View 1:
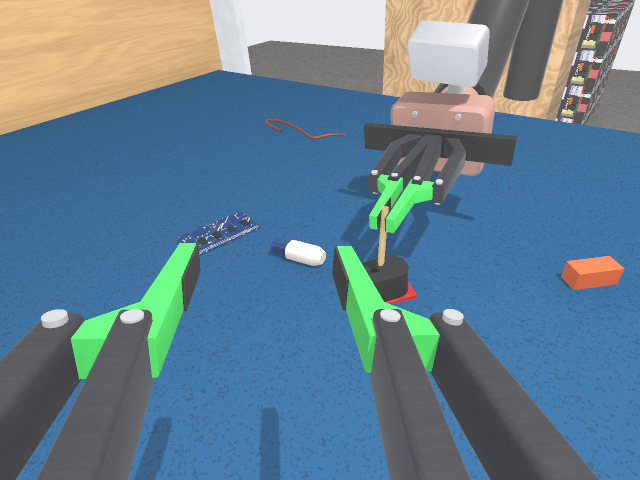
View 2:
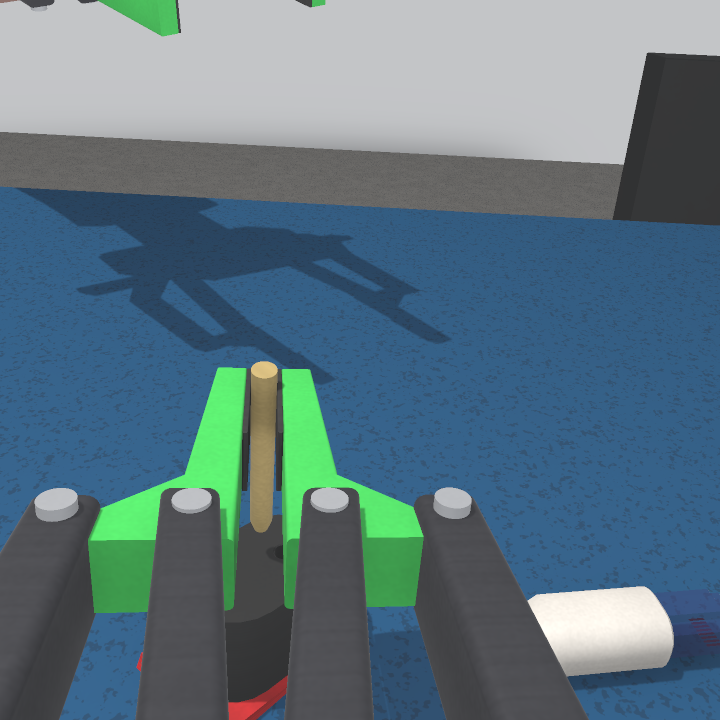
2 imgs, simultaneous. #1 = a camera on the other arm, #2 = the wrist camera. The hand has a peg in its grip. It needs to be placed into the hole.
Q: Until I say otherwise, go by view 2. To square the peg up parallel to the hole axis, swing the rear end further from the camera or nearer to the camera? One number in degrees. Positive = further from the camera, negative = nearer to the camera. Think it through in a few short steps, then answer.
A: If it were straight, the peg would be seen about 52° from end-on
It's seen about 38° from end-on
Its rear end leans 52 - 38 = 14° nearer to the camera, so its leading end points further from the camera
So: 14
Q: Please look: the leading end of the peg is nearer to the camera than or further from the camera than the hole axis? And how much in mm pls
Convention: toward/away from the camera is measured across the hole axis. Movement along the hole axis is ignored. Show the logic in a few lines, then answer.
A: View 2: leading end at (260, 526), hole at (285, 551)
View 1: leading end at (380, 265), hole at (373, 270)
Let g be the gap along the axis, d the offset away from view 2's camera, and s the offset to the right in view 2
s ≈ -5.2 mm
In view 2 it looks 4.6 mm out along the axis: 0.77 g + 0.63 d + 0.01 s = 4.6
In view 1 it looks 3.4 mm out along the axis: 0.74 g - 0.6 d + 0.3 s = 3.4
Solving: g = 6.4 mm, d = -0.4 mm
So: 0.4 mm nearer
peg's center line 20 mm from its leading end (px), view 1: (382, 237)
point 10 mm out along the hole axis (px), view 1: (373, 259)
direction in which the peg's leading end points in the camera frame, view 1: [-0.01, 0.91, 0.42]
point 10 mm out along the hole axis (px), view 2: (287, 511)
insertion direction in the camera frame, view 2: [-0.09, 0.91, 0.41]
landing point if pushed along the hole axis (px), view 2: (259, 551)
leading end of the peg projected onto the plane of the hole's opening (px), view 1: (381, 272)
